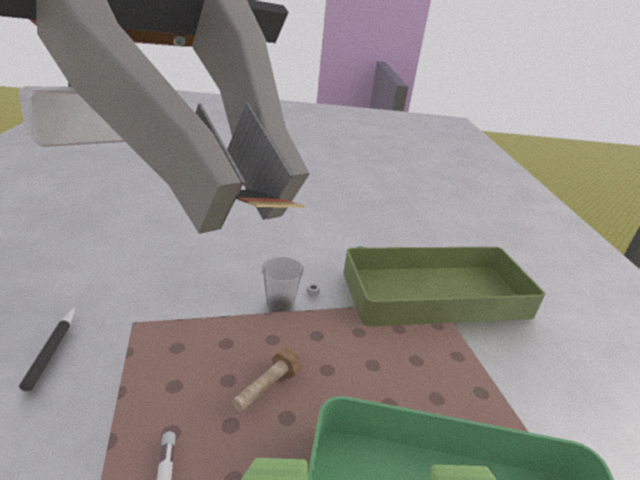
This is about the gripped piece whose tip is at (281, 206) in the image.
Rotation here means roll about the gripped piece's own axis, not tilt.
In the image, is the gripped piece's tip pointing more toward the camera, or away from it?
toward
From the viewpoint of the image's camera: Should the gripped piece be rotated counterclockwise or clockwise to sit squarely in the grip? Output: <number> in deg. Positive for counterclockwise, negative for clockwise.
10
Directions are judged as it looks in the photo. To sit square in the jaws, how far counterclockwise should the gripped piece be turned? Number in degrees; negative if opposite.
10
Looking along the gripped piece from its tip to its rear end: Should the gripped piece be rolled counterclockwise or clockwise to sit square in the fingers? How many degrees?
counterclockwise, 10°
